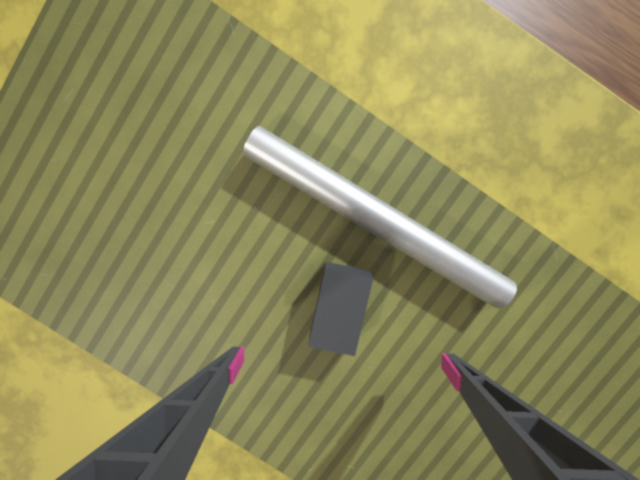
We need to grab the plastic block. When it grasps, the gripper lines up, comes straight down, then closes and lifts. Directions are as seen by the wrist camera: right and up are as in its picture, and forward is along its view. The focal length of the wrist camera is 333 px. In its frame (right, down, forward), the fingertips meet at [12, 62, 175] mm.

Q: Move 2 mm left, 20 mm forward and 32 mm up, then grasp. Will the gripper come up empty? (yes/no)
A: no
